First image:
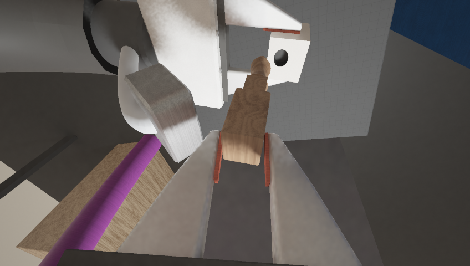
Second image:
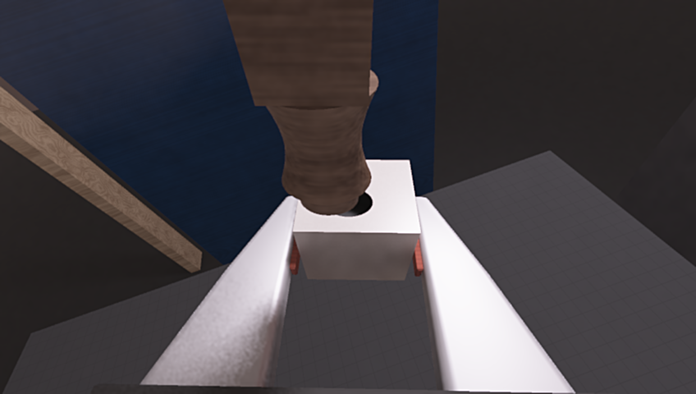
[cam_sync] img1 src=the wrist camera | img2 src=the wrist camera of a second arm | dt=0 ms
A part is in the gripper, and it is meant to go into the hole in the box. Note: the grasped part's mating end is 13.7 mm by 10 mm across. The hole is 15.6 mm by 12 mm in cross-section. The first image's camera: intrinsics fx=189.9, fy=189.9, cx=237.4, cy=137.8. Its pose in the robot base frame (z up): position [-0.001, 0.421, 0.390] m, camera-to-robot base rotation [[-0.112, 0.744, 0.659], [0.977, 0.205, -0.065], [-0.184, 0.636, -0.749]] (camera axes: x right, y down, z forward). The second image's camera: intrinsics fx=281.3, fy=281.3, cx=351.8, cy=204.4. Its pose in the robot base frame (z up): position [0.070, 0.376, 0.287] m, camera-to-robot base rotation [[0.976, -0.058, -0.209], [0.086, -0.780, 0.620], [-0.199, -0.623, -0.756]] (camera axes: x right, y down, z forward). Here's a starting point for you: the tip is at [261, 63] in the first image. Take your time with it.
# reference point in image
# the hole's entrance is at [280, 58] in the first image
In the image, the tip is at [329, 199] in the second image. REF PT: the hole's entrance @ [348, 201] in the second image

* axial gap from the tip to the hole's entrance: 18.6 mm
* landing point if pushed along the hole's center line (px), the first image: [264, 52]
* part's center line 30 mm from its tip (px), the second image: [315, 73]
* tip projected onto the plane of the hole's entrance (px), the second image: [333, 240]
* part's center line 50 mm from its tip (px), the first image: [251, 106]

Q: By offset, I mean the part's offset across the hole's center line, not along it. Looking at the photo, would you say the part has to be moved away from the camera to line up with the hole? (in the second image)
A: Yes

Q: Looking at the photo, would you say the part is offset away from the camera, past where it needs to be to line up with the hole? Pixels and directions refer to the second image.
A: No

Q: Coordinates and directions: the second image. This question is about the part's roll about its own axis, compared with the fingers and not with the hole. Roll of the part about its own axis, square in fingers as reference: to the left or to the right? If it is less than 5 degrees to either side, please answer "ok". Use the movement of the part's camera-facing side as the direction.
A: ok
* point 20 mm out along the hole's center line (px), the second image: [347, 153]
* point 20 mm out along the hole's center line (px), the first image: [279, 71]
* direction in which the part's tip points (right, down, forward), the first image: [0.20, -0.77, 0.61]

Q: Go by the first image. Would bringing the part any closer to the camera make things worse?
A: Yes

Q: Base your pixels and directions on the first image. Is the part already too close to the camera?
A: Yes
